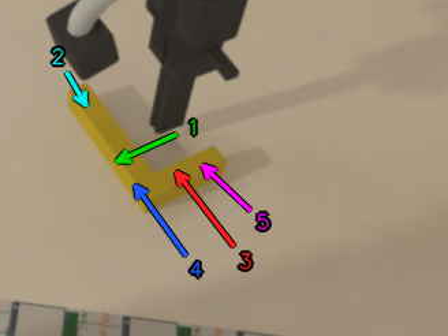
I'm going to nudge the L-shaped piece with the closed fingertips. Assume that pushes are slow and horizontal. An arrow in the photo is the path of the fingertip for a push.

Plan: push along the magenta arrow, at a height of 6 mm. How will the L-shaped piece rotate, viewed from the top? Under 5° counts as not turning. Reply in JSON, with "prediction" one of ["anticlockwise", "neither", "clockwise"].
{"prediction": "anticlockwise"}
